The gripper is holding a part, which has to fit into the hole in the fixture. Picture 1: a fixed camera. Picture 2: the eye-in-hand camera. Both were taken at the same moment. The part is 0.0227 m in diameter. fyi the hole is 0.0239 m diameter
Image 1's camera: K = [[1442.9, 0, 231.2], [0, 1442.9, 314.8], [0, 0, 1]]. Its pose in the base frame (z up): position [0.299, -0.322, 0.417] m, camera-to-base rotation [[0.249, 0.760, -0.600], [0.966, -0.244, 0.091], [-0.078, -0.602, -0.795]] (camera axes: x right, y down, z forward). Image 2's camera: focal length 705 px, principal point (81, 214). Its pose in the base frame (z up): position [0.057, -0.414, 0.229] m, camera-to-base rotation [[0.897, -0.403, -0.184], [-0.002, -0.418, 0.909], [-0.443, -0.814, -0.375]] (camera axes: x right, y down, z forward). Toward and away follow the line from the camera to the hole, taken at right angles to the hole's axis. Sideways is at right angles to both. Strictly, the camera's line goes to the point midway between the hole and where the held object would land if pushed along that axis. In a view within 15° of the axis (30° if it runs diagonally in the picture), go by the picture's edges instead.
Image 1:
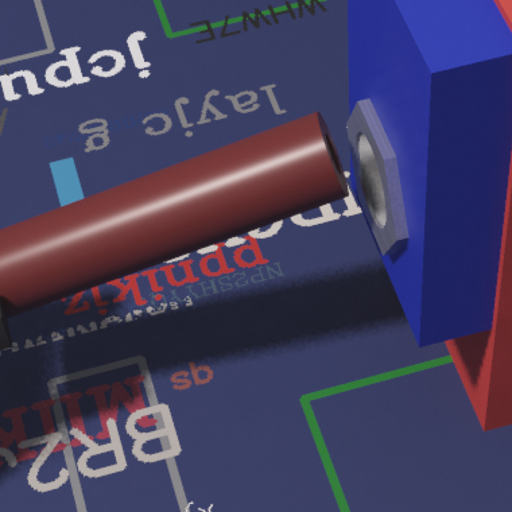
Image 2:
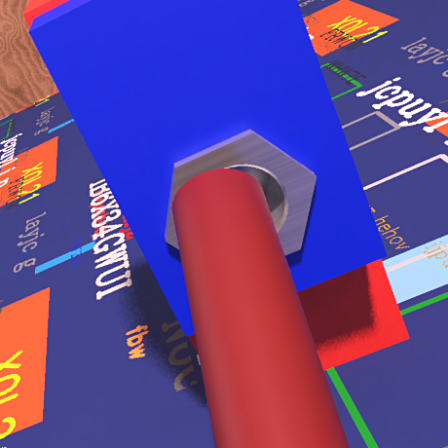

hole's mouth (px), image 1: (370, 180)
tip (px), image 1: (333, 153)
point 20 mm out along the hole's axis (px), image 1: (295, 198)
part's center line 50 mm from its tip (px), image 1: (151, 220)
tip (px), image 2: (217, 204)
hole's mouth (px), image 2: (239, 209)
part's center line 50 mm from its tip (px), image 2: (261, 374)
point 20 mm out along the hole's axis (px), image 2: (257, 244)
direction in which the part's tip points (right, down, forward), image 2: [-0.03, -0.67, 0.74]
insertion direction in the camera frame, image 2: [0.00, -0.42, 0.91]
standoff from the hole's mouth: 8.3 mm
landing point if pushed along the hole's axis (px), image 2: (212, 191)
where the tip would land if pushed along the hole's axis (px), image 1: (364, 146)
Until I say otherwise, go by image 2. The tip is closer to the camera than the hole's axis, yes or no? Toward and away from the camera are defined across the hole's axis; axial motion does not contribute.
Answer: yes
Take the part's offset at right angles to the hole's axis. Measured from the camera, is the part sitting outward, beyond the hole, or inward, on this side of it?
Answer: Inward
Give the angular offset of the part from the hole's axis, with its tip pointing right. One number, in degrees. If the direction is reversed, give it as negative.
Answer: 7
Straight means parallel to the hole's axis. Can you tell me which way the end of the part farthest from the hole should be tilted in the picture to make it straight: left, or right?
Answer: Right
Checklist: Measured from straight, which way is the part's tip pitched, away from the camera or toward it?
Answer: The tip is pitched 16° toward the camera.
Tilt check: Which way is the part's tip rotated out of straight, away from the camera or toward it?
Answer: The tip is rotated 16° toward the camera.
